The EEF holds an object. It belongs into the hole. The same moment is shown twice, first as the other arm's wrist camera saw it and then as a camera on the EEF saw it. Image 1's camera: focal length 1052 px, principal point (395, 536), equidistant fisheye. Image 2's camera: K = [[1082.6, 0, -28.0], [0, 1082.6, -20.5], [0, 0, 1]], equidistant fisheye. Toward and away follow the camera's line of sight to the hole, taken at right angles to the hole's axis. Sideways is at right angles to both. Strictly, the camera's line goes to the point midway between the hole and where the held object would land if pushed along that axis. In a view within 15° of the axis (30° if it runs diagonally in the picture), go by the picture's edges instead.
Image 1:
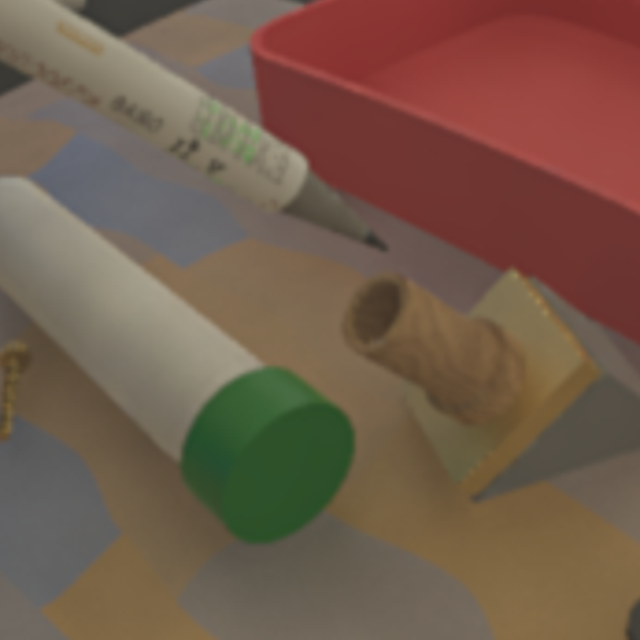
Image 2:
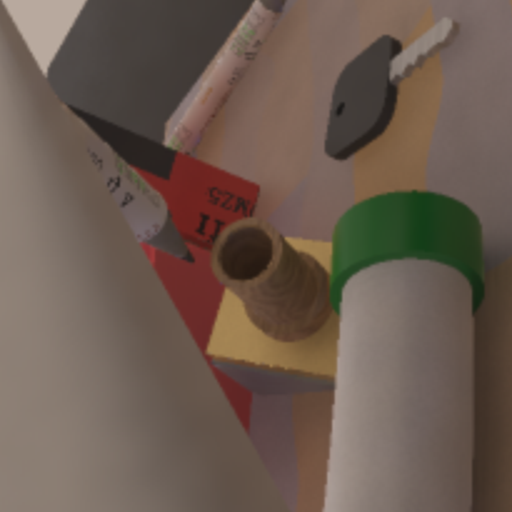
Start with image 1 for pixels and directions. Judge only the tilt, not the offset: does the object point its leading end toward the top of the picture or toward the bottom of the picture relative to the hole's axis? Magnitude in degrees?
0 degrees
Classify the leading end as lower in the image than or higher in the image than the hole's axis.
higher
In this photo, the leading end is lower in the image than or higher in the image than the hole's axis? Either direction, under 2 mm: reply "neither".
higher
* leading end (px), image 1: (386, 249)
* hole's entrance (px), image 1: (374, 311)
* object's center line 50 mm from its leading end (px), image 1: (130, 90)
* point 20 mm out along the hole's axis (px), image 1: (282, 257)
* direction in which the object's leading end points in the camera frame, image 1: [0.67, 0.27, 0.70]
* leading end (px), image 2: (192, 261)
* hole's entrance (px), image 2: (246, 253)
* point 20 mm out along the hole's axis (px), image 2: (205, 212)
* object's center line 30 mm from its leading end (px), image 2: (121, 198)
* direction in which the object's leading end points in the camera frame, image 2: [0.55, 0.55, 0.63]
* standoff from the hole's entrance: 3 mm
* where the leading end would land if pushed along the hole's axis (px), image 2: (199, 267)
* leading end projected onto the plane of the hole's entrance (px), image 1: (401, 258)
